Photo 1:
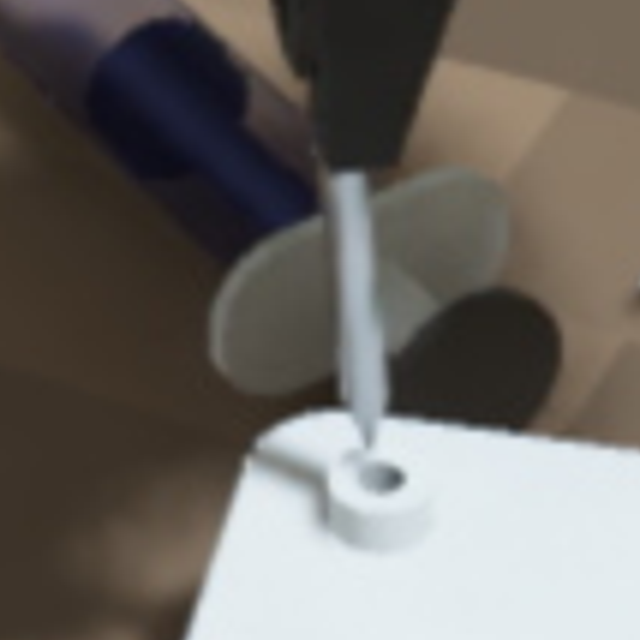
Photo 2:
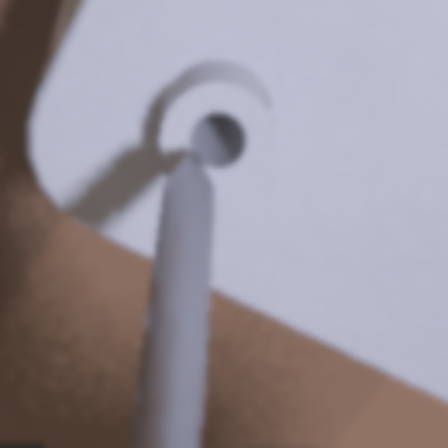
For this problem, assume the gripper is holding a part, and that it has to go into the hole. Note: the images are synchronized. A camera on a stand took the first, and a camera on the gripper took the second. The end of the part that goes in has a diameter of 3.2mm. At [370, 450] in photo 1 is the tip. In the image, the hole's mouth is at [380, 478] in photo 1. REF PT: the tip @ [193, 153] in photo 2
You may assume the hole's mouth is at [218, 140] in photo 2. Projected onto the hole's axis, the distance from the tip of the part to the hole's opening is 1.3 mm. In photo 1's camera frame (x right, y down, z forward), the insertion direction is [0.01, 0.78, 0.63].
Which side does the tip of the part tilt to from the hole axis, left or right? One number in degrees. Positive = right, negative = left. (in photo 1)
5
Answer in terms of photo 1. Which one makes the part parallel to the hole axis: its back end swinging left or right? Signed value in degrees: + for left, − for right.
-5
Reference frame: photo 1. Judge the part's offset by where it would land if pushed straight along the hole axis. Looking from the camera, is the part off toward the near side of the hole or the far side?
Far side
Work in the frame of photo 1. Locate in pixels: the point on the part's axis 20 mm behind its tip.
[346, 223]
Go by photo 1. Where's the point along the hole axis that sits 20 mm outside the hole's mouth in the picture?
[383, 256]
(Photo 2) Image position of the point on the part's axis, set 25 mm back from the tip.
[167, 426]
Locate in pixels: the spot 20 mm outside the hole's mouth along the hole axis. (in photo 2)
[225, 304]
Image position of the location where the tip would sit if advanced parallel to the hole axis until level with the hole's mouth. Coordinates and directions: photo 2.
[192, 145]
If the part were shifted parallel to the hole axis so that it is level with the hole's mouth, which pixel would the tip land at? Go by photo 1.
[370, 464]
